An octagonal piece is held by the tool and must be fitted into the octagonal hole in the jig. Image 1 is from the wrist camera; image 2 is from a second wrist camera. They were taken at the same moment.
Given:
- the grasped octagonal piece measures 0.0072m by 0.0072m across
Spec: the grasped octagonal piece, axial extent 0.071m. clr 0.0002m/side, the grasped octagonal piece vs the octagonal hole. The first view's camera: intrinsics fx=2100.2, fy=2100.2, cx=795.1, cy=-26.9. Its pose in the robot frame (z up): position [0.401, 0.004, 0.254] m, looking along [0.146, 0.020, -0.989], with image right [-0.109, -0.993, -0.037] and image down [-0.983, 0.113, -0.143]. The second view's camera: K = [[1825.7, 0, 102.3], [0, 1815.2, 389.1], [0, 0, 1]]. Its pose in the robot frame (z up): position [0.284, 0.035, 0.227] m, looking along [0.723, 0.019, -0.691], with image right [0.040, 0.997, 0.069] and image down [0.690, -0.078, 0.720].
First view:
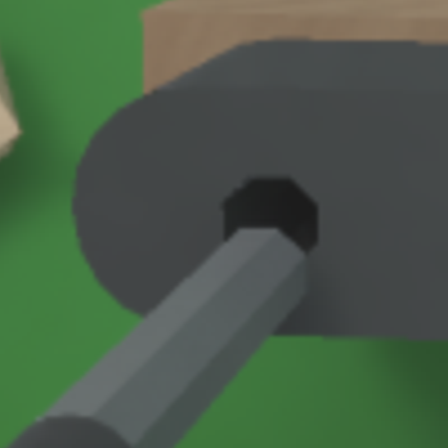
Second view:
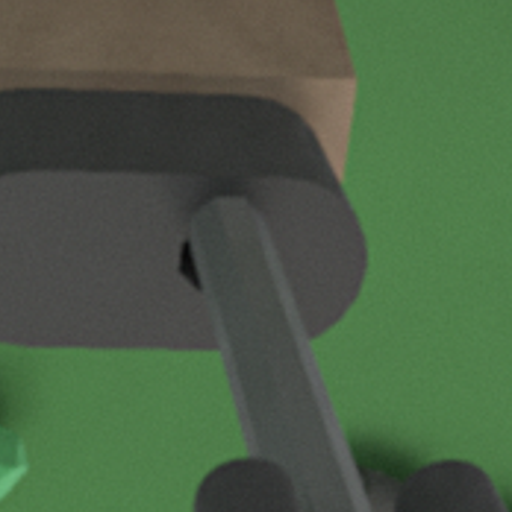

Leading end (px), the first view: (260, 273)
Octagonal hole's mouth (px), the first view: (270, 223)
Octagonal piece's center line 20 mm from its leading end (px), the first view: (181, 356)
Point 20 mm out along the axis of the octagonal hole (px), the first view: (187, 294)
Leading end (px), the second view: (226, 230)
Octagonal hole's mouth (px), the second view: (216, 258)
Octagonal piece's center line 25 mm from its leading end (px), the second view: (263, 345)
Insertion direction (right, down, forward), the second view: [-0.09, -0.50, 0.86]
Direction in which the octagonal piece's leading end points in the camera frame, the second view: [-0.07, -0.49, 0.87]
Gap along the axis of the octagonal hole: 1.2 mm
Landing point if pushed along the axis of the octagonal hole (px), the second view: (225, 225)
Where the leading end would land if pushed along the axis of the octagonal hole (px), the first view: (265, 269)
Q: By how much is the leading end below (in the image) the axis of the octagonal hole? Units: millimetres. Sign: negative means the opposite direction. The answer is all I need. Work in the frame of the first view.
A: 3.8
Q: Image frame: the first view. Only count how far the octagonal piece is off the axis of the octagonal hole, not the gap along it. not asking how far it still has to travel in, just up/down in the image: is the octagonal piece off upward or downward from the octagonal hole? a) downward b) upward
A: a
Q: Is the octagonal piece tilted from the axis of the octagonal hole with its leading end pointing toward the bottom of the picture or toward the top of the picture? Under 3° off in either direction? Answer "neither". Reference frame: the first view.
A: neither
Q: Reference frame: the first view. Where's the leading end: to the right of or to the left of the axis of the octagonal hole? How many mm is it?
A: 0.6 mm left
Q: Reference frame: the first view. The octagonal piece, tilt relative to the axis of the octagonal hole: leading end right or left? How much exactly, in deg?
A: 1° left
